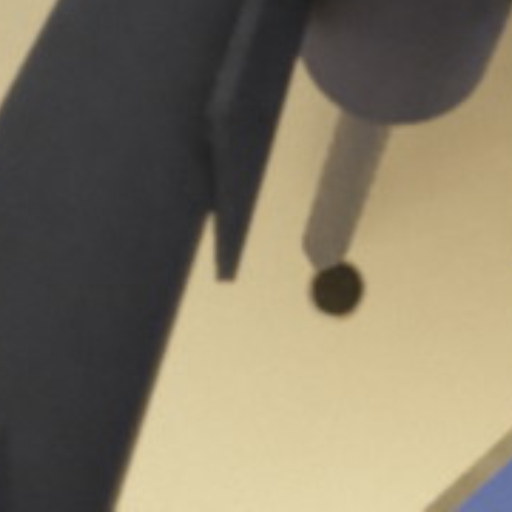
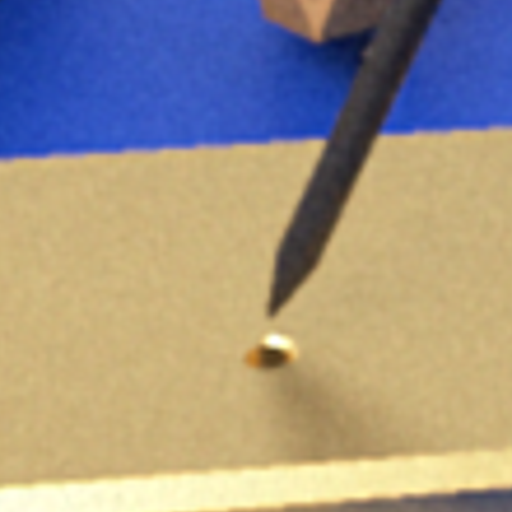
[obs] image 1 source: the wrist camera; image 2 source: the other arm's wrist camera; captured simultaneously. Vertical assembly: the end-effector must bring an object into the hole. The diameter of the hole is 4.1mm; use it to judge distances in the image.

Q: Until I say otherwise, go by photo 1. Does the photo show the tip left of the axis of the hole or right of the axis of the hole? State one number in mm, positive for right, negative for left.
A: -1
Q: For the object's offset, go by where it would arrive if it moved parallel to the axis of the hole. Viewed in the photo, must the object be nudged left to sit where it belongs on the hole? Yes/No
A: No
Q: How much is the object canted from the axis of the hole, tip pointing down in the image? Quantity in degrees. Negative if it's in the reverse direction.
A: +27
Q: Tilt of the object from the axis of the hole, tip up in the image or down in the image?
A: Down
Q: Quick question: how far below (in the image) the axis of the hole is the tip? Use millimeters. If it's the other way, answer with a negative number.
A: -2
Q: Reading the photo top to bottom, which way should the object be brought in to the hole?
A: Toward the bottom
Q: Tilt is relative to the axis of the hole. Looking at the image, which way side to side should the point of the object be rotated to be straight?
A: Right
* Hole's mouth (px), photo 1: (336, 289)
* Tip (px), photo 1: (317, 268)
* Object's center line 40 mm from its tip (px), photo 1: (391, 42)
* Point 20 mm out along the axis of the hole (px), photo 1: (299, 338)
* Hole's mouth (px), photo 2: (268, 353)
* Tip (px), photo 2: (269, 318)
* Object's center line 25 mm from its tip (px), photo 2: (393, 50)
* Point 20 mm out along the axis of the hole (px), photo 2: (253, 140)
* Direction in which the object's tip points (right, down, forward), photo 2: [-0.43, 0.89, 0.14]
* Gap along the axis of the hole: 2 mm
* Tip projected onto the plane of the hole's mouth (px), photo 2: (270, 339)
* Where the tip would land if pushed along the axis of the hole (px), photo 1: (320, 264)
